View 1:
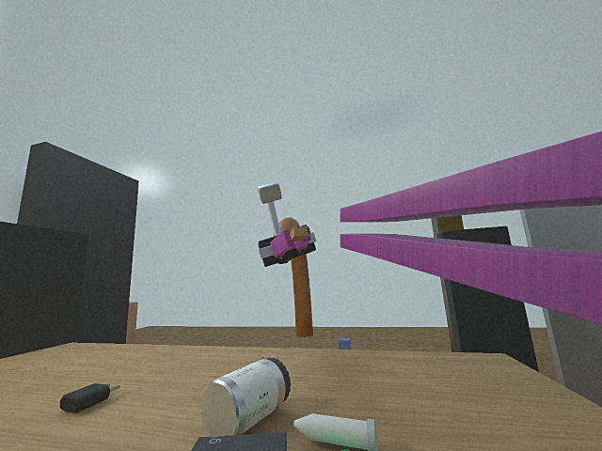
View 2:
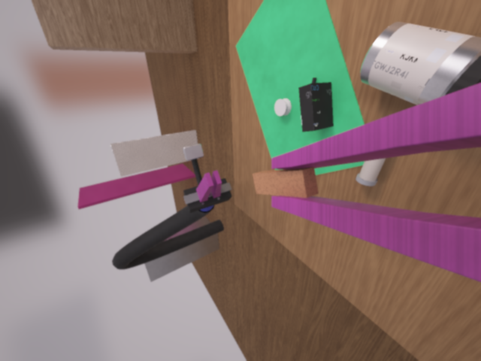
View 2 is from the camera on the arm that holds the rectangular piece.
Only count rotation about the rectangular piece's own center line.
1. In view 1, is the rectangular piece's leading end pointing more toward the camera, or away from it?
toward
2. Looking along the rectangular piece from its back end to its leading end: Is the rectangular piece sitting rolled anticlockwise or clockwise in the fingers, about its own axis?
anticlockwise
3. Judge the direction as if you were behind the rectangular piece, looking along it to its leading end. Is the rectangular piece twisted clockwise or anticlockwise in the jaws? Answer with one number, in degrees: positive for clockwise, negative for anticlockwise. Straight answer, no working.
-13
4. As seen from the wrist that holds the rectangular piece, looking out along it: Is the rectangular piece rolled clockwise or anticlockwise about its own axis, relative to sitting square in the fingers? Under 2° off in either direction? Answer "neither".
anticlockwise
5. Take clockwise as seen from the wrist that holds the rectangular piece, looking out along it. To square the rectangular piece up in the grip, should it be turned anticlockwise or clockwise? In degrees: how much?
clockwise, 13°
